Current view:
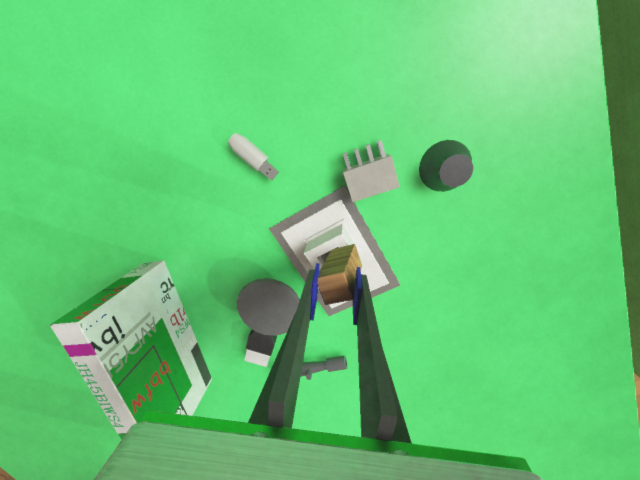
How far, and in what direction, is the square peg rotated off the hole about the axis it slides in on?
11 degrees clockwise
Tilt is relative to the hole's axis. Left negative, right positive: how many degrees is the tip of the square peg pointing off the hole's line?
9°
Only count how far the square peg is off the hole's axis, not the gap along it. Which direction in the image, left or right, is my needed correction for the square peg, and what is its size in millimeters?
Left, 9.2 mm
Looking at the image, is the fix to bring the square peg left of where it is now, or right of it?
The fix is to bring it left.
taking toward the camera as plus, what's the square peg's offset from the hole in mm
+6.7 mm
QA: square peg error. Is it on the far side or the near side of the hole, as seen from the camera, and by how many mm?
Near side, 6.7 mm
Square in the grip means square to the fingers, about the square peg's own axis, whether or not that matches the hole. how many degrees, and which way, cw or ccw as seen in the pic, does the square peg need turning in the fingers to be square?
24° cw
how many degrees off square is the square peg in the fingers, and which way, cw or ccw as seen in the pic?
24° ccw
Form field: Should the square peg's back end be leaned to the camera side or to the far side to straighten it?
The back end should be leaned 3° to the far side.
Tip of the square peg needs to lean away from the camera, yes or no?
No
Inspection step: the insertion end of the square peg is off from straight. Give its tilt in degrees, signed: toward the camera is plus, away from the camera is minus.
-3°
